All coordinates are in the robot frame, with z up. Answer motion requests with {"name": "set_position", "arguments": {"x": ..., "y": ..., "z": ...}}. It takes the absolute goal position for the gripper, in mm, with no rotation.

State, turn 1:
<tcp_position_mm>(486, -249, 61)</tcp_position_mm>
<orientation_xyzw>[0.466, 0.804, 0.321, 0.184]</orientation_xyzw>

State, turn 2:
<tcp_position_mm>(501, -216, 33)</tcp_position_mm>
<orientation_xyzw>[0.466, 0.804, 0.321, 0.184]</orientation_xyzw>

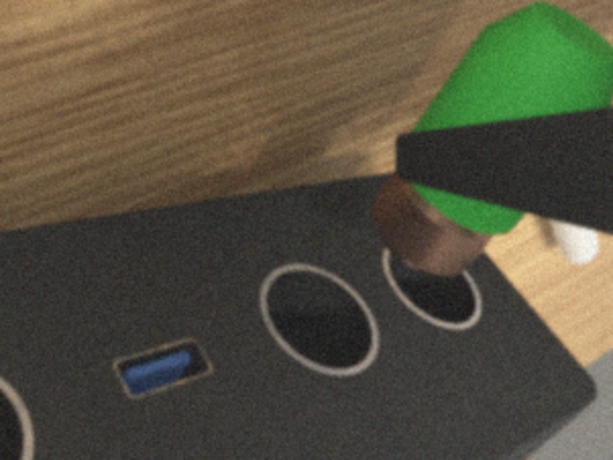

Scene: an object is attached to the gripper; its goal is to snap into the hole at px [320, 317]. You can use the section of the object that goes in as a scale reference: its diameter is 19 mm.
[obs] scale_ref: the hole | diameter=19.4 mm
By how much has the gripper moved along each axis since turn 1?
(15, 33, -28)
